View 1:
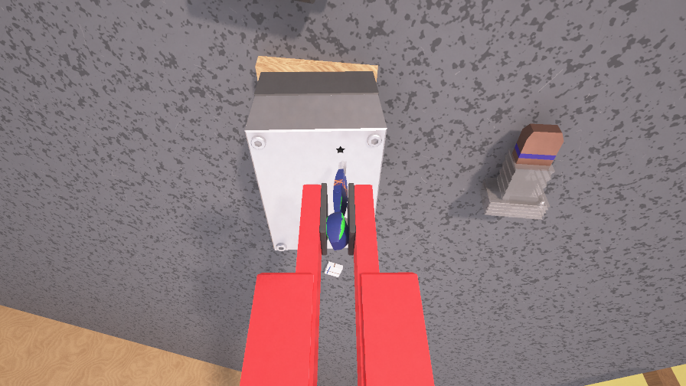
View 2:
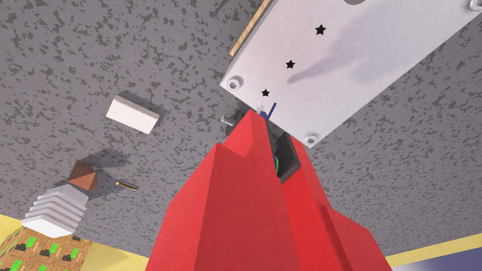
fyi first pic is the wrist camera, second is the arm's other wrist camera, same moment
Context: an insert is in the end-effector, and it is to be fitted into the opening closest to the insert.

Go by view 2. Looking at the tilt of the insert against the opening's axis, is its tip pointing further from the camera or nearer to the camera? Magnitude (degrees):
nearer, 4°

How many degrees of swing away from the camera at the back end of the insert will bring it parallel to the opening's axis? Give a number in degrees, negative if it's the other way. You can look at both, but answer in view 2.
-4

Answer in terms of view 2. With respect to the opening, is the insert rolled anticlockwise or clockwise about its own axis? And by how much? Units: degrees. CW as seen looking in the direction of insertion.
Hard to tell from this view: probably between 9° anticlockwise and 45° anticlockwise. I'd look again from closer, or from another side.

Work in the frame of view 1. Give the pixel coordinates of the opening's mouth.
(340, 150)

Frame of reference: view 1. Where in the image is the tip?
(343, 162)

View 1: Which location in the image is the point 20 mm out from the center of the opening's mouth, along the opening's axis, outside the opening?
(342, 178)

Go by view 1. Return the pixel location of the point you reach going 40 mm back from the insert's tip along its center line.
(337, 233)

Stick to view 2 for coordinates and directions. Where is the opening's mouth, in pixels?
(265, 93)

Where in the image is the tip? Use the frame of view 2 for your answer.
(260, 106)

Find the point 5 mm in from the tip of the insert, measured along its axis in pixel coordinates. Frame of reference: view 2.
(261, 112)

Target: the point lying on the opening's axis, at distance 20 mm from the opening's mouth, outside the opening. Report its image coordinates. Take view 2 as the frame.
(264, 112)

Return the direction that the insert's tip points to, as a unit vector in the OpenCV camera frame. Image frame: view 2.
[0.05, -0.64, 0.76]

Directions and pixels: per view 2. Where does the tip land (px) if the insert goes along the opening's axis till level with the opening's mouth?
(261, 95)

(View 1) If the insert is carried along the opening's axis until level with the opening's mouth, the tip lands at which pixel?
(341, 146)
